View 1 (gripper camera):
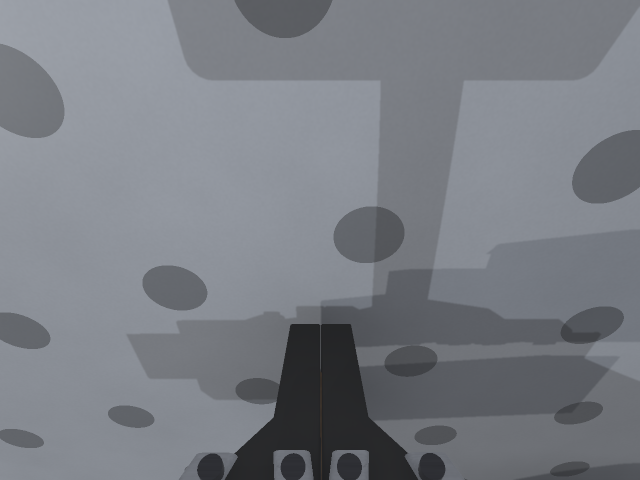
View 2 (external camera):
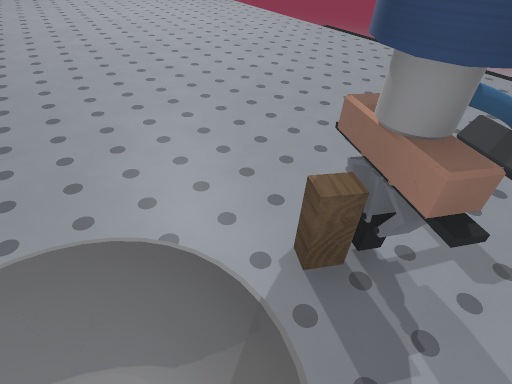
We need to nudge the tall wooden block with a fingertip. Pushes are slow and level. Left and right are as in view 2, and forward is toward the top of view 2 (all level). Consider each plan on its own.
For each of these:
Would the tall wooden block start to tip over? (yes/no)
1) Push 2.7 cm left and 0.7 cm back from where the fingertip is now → no
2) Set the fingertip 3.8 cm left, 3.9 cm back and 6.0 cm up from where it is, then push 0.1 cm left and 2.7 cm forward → yes
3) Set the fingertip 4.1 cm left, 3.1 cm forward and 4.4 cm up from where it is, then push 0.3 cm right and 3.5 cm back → yes
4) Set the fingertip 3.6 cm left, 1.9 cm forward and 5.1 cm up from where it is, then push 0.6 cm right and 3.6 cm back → yes
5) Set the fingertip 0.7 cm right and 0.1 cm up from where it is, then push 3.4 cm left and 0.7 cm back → no
